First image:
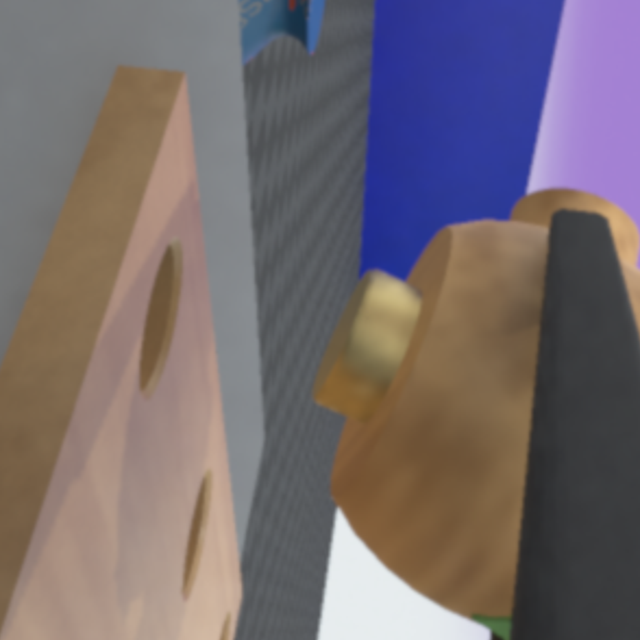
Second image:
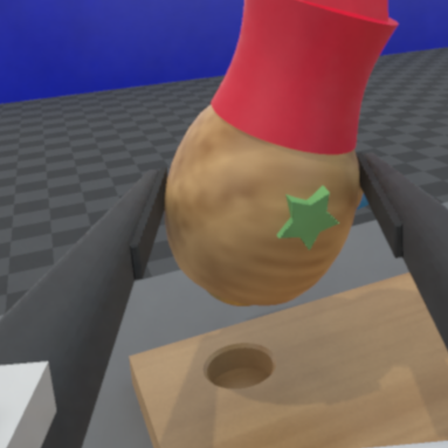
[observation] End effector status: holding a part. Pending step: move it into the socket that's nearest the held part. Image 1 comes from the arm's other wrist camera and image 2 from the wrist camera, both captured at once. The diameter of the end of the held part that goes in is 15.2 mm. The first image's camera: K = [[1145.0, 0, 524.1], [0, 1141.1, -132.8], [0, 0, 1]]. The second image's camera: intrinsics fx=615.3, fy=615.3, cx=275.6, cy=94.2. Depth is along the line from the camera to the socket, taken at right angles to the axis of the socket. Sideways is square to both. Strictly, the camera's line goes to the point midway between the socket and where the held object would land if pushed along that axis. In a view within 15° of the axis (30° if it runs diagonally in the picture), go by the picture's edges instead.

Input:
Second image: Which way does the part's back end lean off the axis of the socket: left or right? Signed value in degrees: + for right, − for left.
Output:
19.6
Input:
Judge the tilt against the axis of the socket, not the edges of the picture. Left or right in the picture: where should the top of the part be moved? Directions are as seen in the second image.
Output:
Left
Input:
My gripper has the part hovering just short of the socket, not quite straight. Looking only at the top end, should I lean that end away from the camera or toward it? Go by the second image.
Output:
Away from the camera.
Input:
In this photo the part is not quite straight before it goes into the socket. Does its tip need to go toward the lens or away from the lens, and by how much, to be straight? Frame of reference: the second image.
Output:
Toward the lens, 6.1°
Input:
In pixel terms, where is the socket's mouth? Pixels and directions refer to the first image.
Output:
[162, 316]
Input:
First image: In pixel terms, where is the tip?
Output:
[341, 332]
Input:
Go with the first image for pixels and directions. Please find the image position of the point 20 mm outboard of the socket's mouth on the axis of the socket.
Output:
[341, 332]
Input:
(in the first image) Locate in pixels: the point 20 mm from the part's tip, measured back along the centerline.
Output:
[499, 404]
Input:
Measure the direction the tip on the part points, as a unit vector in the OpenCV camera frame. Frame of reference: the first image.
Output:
[-0.89, -0.45, -0.09]
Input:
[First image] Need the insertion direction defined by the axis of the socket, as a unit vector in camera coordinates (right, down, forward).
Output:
[-0.99, -0.11, -0.06]
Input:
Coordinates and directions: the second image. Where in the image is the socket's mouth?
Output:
[239, 364]
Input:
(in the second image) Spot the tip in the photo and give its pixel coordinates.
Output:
[233, 286]
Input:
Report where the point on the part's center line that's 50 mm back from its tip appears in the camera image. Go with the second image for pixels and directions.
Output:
[296, 81]
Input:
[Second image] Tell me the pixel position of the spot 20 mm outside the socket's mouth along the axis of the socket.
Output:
[233, 286]
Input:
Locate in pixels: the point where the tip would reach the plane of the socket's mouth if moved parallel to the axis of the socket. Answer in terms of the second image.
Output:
[239, 364]
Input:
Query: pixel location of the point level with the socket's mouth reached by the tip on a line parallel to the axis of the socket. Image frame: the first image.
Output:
[162, 316]
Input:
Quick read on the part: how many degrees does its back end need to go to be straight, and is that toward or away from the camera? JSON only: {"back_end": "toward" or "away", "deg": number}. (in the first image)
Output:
{"back_end": "toward", "deg": 10.1}
